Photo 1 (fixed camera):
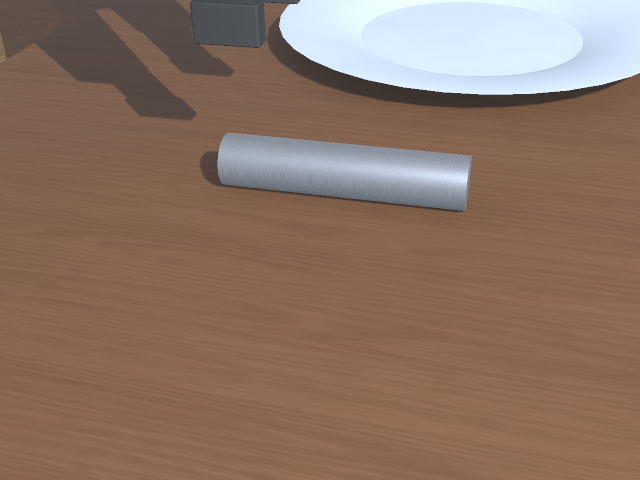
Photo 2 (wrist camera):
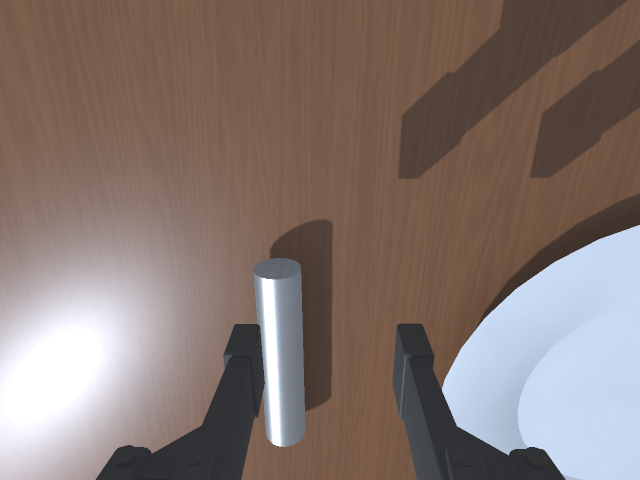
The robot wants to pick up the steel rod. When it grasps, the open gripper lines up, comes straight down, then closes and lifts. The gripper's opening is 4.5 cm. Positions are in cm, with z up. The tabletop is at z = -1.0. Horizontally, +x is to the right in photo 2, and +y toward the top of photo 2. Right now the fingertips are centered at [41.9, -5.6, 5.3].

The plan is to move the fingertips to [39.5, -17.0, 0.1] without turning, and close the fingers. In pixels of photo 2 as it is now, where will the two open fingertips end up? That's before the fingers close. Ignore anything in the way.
[245, 459] and [324, 459]

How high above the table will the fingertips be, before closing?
1.1 cm

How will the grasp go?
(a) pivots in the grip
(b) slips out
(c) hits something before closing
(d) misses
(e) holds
d
